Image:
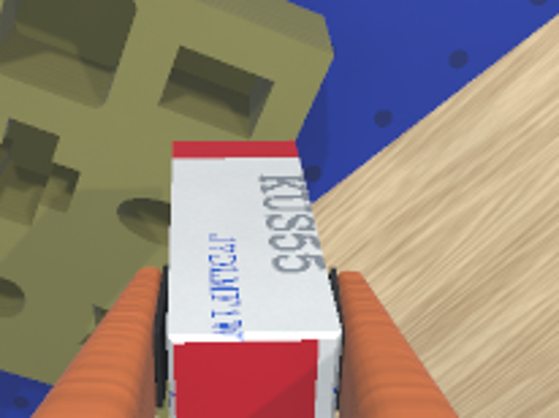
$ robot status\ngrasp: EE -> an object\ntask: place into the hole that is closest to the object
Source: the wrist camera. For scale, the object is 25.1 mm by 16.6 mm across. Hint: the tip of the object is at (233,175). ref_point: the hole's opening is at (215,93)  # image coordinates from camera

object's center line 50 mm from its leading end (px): (246,305)
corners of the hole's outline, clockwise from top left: (179,45), (274,81), (249,140), (157,105)
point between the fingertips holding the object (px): (249,303)
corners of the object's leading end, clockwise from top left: (177,143), (290,142), (287,206), (179,208)
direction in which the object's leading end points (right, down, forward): [-0.06, -0.53, 0.85]
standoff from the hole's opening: 49 mm
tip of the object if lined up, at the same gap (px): (210,177)
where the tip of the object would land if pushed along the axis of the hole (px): (235,92)
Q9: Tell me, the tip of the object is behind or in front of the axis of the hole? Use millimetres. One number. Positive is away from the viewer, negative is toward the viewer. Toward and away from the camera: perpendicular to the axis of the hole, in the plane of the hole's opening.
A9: -1
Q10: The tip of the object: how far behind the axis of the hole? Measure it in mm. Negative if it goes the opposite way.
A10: -1
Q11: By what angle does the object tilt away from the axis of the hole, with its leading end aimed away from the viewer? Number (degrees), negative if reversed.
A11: 0
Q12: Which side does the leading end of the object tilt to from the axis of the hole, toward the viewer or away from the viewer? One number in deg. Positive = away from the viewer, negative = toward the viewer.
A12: 0
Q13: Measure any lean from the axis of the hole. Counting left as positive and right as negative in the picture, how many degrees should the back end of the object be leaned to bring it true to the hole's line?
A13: 3°
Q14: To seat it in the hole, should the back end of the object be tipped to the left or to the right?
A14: left
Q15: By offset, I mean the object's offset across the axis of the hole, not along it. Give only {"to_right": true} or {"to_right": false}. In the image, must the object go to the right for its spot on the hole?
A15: {"to_right": false}
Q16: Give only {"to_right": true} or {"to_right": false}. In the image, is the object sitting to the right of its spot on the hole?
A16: {"to_right": true}
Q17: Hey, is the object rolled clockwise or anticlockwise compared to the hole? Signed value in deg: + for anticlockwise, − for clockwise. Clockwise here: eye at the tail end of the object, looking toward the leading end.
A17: 21
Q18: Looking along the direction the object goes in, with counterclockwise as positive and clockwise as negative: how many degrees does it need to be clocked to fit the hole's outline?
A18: -21°
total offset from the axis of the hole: 5 mm
